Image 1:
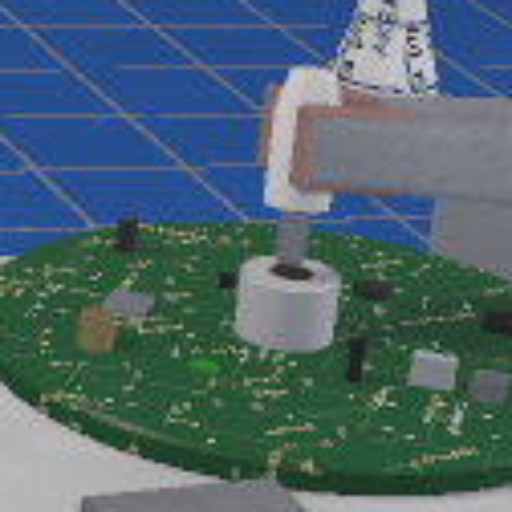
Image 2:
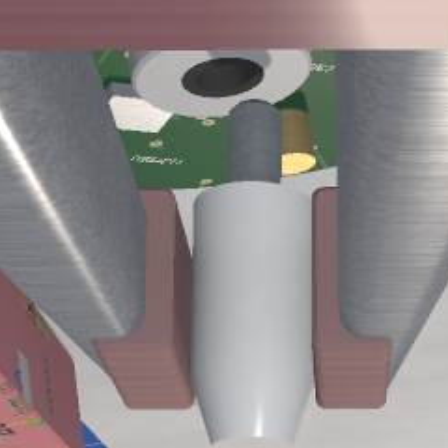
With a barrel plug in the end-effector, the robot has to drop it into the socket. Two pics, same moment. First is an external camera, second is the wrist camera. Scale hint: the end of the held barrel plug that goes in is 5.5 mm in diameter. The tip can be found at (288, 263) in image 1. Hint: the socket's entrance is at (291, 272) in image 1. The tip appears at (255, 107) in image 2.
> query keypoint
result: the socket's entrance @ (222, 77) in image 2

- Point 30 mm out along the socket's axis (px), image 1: (313, 119)
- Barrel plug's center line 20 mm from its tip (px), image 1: (302, 157)
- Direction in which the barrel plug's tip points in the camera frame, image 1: [-0.13, 0.99, 0.03]
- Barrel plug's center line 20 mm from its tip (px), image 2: (253, 290)
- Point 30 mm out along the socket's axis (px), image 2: (261, 357)
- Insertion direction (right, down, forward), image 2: [-0.14, -0.98, 0.17]
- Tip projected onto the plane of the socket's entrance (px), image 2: (251, 82)
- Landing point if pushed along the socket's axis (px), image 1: (286, 277)
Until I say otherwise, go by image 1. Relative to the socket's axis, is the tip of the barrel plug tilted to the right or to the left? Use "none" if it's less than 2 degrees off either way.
none
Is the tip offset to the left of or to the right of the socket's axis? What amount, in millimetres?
1 mm left
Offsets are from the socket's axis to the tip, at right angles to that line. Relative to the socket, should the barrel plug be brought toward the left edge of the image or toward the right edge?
It should be brought toward the right edge.
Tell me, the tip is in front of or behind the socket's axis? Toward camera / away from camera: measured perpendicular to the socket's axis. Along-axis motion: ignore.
In front
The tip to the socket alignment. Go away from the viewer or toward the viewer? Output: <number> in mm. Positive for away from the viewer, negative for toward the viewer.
3
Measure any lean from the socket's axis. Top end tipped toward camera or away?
away
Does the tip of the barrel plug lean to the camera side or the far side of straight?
It leans to the camera side, by 8.2°.
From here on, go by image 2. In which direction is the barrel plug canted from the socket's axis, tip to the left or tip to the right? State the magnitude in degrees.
7.9 degrees right
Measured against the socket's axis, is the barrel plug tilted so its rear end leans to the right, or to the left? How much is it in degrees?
7.9 degrees left
